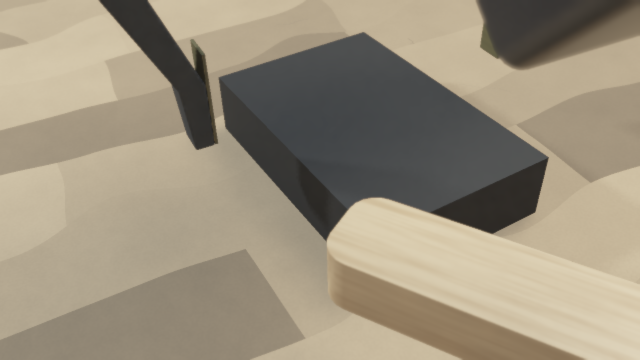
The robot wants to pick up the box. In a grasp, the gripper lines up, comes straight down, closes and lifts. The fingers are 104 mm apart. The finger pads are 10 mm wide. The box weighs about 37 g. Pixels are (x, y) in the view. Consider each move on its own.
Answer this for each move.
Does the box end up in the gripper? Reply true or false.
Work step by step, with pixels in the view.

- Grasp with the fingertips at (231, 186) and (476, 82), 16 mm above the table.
Way in: clear.
The fingers overlap it by 7 mm from their tips.
Width at the pads: 64 mm
Once gripped, the pads press on it head-on.
Weight: about 37 g
Center of mass: (367, 140), 1 mm horizontally from the middle of where it's gripped
The pads can hold that.
Answer: true

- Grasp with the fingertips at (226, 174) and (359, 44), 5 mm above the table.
Way in: clear.
The fingers overlap it by 17 mm from their tips.
They meet a corner or a slope.
That's too steep for friction to hold.
Answer: false
